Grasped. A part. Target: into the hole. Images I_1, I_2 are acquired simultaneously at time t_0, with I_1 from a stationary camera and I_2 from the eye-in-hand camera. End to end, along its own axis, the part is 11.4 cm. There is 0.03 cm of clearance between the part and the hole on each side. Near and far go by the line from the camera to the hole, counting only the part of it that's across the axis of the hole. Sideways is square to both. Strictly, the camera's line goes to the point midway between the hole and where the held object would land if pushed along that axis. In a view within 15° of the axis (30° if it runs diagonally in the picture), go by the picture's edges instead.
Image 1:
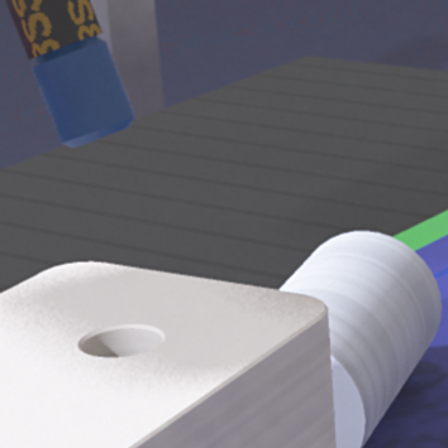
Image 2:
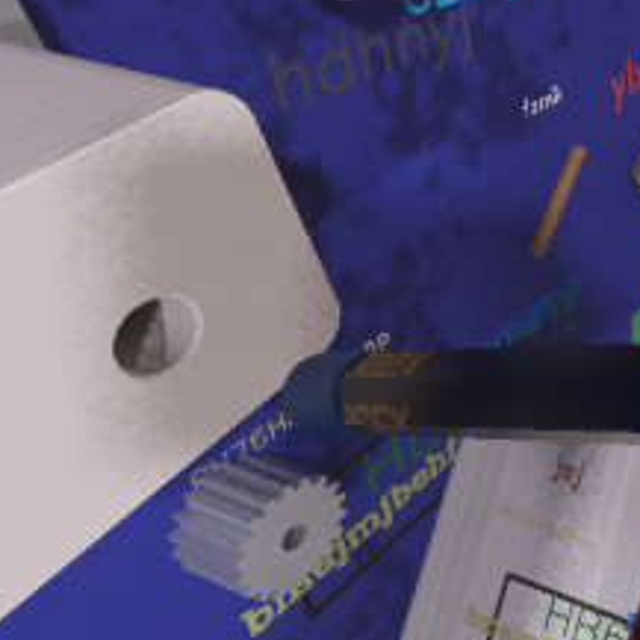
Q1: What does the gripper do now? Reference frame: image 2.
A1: Tilt the part's rear end 10 deg toward the bottom of the picture and 17 deg to the far side, pivoting on its leading end. Then push it straight in.
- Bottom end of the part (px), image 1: (101, 136)
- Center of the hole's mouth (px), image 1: (121, 340)
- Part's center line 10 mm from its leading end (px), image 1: (70, 57)
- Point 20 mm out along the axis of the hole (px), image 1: (104, 188)
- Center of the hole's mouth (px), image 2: (159, 336)
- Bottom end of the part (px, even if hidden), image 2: (318, 392)
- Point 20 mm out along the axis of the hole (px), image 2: (276, 377)
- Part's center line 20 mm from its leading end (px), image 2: (427, 393)
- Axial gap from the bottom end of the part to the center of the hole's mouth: 26.5 mm
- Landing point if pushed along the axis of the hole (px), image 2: (161, 337)
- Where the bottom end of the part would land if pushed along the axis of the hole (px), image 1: (123, 340)
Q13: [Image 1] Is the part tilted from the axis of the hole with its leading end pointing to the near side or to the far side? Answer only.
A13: Near side
